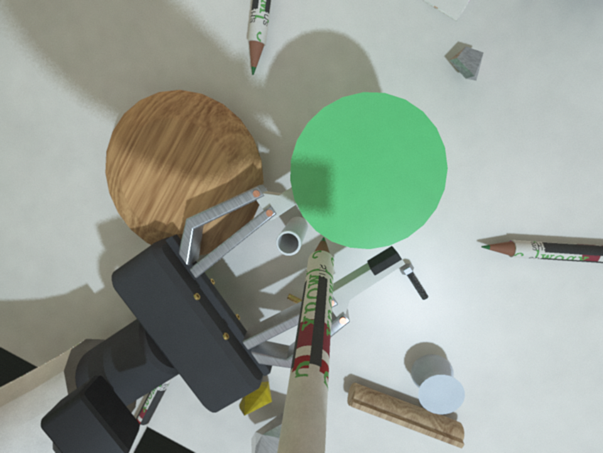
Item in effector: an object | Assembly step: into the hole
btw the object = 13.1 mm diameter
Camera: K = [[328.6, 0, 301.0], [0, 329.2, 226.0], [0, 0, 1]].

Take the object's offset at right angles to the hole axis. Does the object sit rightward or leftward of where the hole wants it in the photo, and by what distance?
Rightward, 24.4 mm
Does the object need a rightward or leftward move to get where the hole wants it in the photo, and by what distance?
Leftward, 24.4 mm
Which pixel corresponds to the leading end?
[323, 238]
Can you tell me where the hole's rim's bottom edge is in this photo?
[288, 253]
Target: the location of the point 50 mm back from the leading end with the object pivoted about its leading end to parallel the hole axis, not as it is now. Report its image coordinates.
[318, 267]
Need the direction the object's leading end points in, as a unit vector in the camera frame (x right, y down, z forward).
[0.11, -0.51, 0.85]
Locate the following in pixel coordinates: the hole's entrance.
[288, 243]
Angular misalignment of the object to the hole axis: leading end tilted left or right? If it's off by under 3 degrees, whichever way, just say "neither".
neither
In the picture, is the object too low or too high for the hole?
It's too high in the picture.
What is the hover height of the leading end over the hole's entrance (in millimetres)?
28.8 mm
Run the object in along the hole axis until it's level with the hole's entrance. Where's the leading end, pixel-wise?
[325, 227]
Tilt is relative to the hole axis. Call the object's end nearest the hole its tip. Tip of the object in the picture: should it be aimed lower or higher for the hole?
lower
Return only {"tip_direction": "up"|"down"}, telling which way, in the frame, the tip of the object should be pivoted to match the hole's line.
{"tip_direction": "down"}
